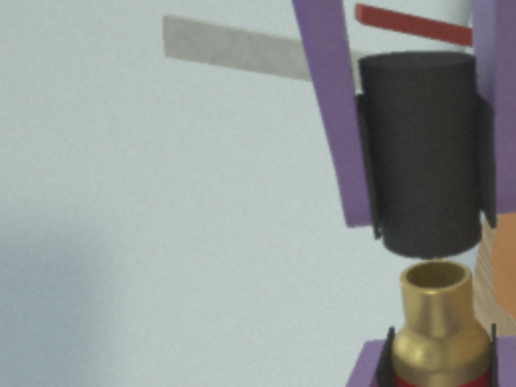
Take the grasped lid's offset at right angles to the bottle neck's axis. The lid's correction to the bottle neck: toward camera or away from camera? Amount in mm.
Away from camera, 2.4 mm.
